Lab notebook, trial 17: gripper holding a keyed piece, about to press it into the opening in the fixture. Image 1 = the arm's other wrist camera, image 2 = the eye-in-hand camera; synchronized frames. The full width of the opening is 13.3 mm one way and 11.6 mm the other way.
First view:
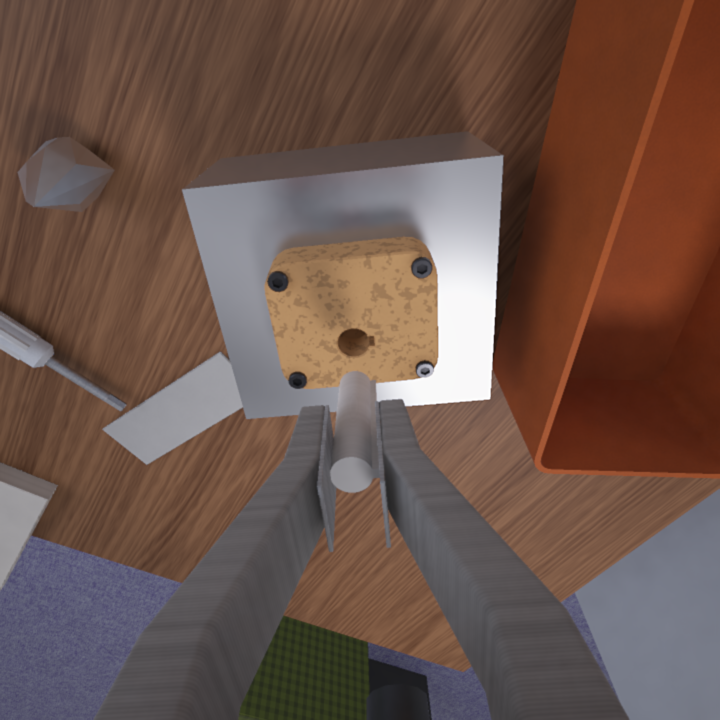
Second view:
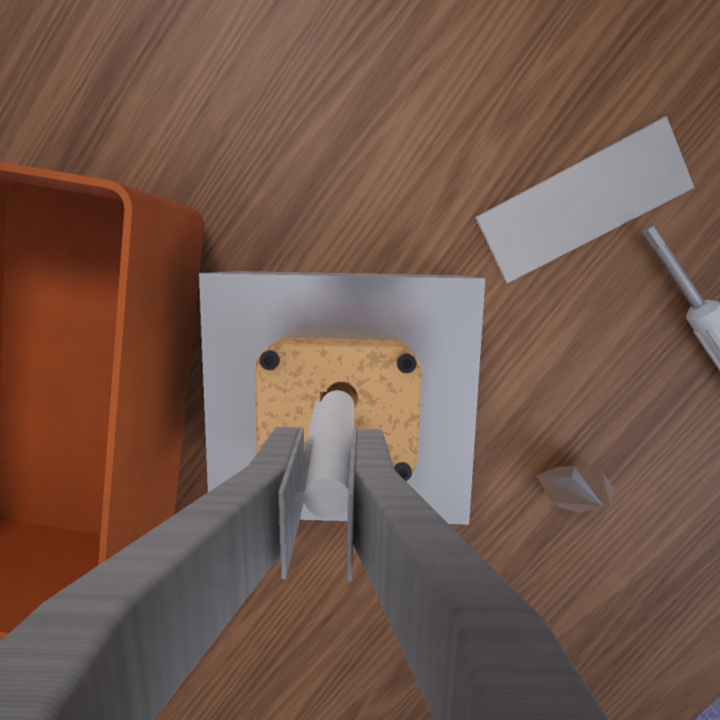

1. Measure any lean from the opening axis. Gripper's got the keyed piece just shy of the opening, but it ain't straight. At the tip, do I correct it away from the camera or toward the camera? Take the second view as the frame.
Away

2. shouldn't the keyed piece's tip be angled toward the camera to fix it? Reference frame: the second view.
no

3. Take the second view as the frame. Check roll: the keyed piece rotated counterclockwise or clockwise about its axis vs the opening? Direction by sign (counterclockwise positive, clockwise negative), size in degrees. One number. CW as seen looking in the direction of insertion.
0

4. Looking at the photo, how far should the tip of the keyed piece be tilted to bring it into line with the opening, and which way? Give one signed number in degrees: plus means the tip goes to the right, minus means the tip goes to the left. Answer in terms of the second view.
2°

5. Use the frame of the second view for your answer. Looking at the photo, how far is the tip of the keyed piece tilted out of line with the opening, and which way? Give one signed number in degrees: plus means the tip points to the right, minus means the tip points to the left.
-2°

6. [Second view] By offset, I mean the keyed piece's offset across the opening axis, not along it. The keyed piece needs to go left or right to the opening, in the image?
Right

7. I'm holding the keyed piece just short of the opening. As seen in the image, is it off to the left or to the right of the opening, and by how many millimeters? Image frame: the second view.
To the left, 0.7 mm

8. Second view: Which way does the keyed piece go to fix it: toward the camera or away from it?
Away from the camera, 3.4 mm.

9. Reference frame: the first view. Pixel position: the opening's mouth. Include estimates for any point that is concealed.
(353, 343)

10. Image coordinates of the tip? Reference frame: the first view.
(355, 385)

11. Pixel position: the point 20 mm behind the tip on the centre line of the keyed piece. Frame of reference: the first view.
(354, 416)

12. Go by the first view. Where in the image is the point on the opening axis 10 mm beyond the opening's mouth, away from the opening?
(353, 358)

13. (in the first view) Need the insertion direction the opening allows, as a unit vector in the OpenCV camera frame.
[-0.01, -0.53, 0.85]

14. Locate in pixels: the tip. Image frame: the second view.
(337, 405)

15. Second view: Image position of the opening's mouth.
(341, 398)

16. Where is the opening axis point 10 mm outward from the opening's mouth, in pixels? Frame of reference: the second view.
(339, 406)

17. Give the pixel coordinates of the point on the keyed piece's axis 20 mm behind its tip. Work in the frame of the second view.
(333, 437)

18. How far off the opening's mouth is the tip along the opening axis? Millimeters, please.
20.9 mm

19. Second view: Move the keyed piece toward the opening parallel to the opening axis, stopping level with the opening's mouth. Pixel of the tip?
(341, 388)

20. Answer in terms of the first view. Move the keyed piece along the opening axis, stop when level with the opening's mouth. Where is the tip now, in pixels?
(355, 351)
